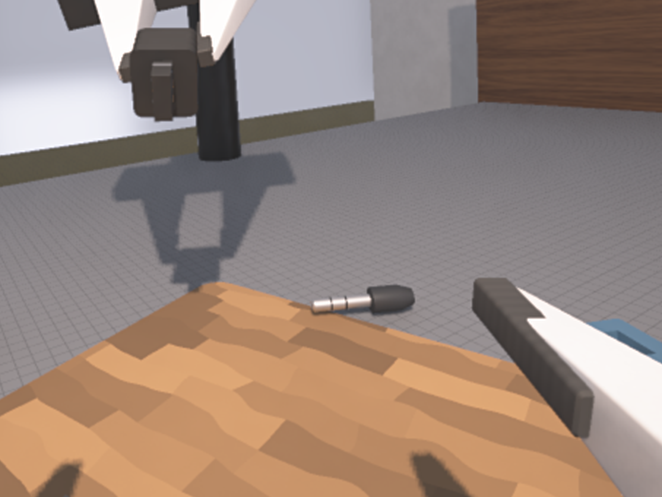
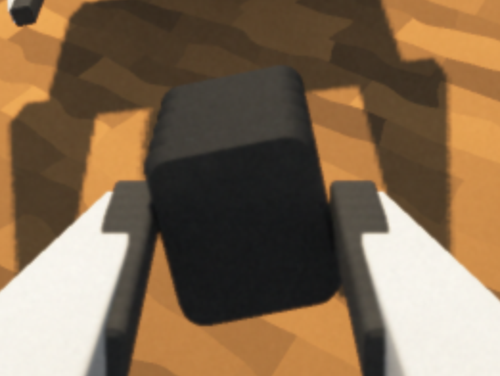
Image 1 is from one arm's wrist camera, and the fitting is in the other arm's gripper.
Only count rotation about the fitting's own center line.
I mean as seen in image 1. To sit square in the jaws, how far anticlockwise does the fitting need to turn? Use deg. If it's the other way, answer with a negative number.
12
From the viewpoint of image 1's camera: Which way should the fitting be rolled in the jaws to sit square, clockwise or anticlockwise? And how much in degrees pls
Anticlockwise, 12°
